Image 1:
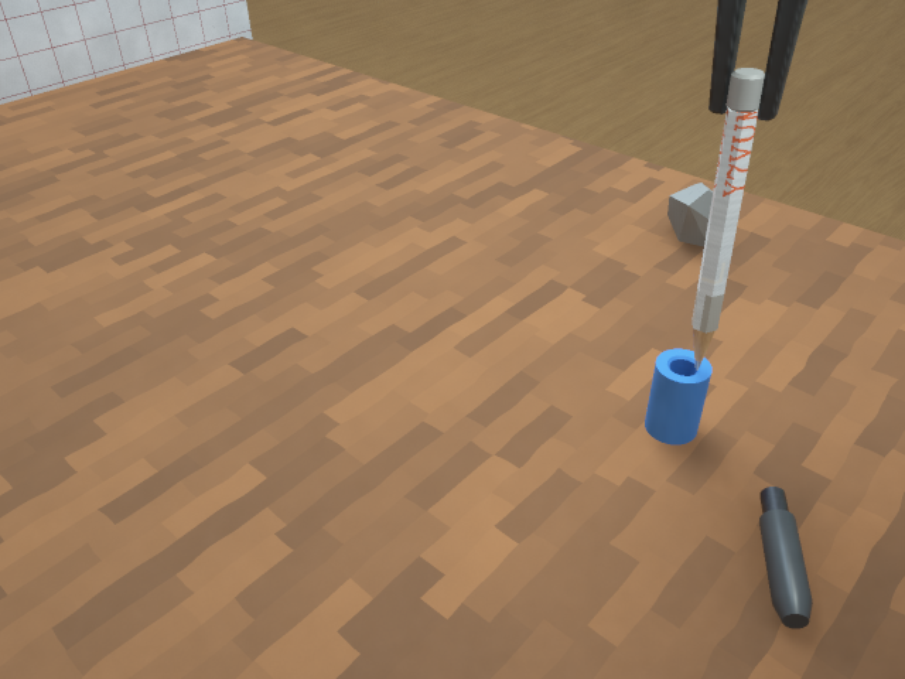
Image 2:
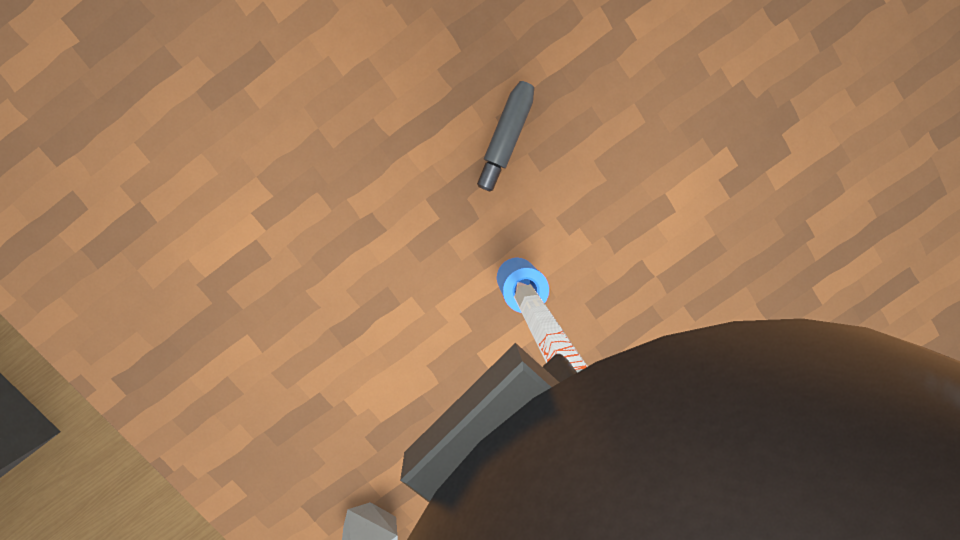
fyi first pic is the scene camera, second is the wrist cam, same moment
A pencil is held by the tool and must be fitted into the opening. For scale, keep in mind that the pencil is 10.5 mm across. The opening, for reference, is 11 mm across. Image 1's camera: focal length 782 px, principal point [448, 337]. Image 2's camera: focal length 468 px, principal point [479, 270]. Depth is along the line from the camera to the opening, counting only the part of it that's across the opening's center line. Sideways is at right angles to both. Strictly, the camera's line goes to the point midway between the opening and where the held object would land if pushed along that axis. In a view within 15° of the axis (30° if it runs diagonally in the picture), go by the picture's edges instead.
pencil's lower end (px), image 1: [696, 369]
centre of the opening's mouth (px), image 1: [683, 365]
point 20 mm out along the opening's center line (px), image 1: [692, 325]
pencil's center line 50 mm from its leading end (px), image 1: [716, 259]
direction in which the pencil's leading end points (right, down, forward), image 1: [0.04, 0.83, 0.56]
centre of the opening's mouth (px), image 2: [526, 290]
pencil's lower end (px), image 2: [518, 282]
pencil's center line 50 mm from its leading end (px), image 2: [538, 316]
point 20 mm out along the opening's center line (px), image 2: [533, 300]
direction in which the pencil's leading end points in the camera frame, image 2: [-0.07, -0.23, 0.97]
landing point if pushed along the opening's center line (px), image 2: [518, 282]
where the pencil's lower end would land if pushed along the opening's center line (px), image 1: [696, 370]

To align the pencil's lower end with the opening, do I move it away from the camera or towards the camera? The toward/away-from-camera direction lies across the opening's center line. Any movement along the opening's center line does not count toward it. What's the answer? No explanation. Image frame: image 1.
away

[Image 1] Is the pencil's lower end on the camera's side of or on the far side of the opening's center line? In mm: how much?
camera's side, 1.2 mm

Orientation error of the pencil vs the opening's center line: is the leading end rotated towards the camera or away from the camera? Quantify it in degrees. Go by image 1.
towards, 2°

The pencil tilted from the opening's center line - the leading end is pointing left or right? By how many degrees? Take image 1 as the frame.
right, 2°

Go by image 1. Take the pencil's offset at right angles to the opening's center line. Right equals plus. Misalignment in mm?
5.2 mm

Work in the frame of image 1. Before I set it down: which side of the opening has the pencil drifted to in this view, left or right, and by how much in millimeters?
Right, 5.2 millimeters
